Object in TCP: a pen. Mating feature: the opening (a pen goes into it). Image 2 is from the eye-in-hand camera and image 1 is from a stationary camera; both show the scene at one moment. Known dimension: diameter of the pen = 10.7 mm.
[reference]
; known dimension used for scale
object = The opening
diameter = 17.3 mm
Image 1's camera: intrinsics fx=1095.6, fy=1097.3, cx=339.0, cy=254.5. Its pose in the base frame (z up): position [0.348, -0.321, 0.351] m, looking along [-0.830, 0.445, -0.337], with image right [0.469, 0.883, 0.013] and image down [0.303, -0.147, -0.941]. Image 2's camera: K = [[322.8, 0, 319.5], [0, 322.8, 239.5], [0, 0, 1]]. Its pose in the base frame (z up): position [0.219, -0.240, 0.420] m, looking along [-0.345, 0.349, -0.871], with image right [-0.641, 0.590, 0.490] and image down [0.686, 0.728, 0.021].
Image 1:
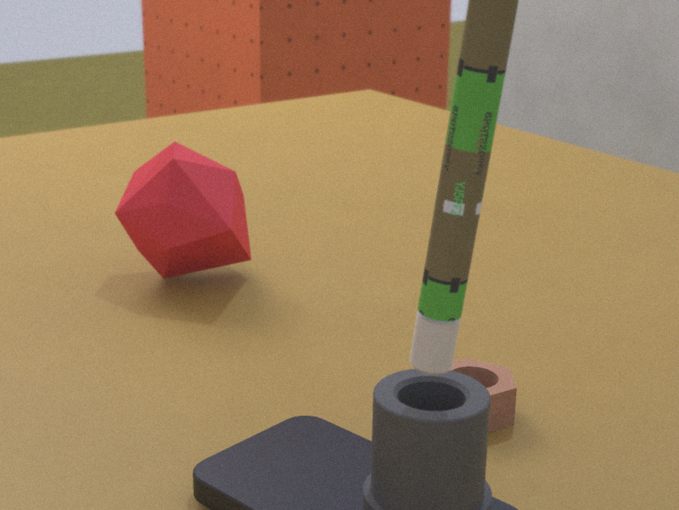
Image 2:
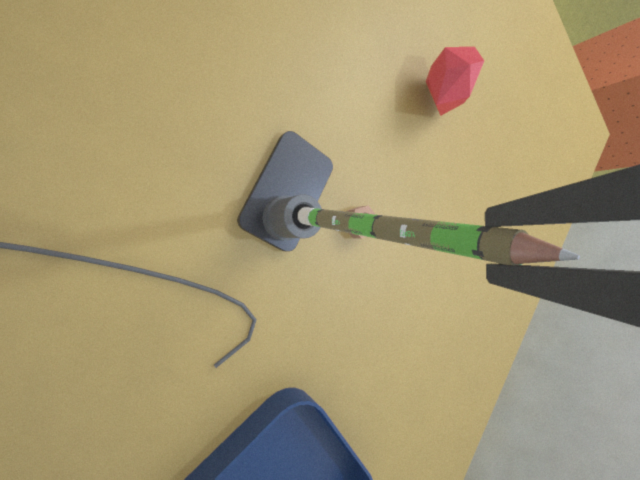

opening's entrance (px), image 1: [431, 392]
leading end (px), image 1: [429, 366]
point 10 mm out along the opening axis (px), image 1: [433, 356]
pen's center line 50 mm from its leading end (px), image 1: [463, 172]
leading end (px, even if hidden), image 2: [304, 215]
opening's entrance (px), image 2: [304, 216]
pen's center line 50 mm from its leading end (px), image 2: [349, 222]
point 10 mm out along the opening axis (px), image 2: [311, 215]
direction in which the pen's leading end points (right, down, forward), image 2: [-0.50, -0.13, 0.86]
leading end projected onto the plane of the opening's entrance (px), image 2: [298, 216]
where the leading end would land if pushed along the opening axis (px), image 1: [428, 400]

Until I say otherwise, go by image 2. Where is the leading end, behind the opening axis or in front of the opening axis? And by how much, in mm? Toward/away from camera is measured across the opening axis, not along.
in front, 4.4 mm

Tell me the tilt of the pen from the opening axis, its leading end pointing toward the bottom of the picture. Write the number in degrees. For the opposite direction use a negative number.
-6.6

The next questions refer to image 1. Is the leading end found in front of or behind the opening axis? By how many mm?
in front, 4.4 mm

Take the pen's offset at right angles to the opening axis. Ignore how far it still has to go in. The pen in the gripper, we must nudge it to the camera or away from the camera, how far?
Away from the camera, 4.4 mm.
